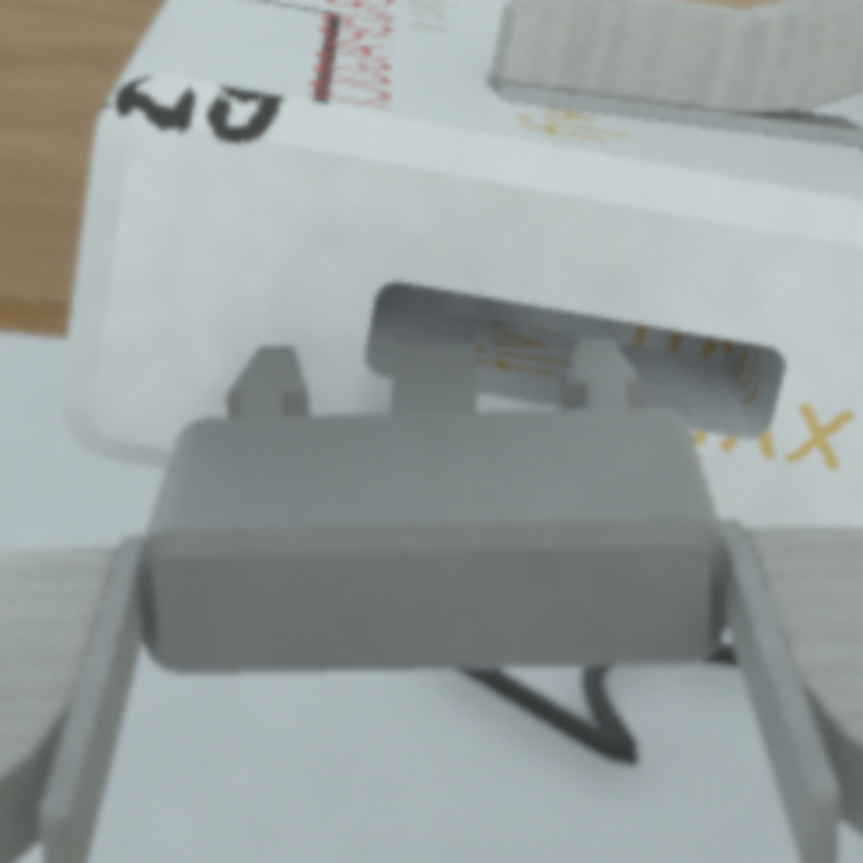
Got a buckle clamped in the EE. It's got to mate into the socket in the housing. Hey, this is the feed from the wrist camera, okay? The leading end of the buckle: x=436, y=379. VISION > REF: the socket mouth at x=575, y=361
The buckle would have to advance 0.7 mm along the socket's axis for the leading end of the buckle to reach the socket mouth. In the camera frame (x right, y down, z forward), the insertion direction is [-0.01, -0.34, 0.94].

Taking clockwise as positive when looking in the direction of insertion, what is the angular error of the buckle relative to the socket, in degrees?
-12.1°

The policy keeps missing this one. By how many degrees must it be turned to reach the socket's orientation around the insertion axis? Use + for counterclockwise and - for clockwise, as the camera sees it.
-12.1°

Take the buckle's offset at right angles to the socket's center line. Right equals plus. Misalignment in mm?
-9.3 mm

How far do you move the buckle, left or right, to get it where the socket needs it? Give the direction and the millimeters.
9.3 mm right

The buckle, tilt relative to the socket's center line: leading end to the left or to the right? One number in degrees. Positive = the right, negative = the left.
+1.0

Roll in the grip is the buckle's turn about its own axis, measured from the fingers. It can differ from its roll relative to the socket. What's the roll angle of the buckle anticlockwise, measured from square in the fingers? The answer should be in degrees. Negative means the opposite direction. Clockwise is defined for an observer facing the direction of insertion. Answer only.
0.0

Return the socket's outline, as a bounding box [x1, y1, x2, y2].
[360, 277, 790, 442]

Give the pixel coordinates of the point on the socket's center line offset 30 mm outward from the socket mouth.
x=617, y=548

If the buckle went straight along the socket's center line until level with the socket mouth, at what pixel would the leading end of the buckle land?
x=436, y=375
